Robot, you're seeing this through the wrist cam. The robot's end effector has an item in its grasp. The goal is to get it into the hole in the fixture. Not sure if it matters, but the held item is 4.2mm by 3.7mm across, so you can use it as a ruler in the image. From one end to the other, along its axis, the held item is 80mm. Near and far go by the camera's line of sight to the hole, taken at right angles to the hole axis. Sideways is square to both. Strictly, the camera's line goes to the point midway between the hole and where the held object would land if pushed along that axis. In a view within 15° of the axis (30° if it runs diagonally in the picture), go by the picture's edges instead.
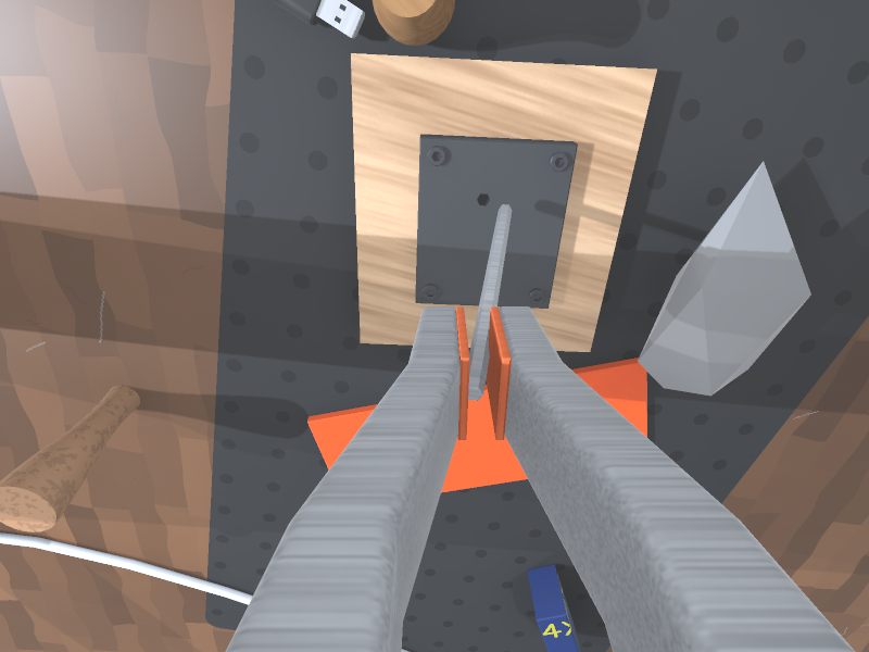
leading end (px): (505, 209)
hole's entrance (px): (483, 199)
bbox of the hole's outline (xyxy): [477, 193, 489, 205]
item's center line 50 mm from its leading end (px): (488, 301)
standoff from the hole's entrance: 11 mm
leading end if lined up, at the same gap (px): (486, 208)
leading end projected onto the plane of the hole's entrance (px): (501, 200)
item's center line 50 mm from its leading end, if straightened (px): (534, 269)

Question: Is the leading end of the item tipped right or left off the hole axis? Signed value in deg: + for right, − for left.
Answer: 14.3

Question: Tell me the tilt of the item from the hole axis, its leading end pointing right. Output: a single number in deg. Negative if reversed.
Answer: 14.3

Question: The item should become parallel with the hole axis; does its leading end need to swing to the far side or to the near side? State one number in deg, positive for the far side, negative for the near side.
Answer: 4.7

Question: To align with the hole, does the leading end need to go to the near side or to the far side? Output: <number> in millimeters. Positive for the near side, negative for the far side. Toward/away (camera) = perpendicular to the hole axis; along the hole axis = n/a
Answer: 3

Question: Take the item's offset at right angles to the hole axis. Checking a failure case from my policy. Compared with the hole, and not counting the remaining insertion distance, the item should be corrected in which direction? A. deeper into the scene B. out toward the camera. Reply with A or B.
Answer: B
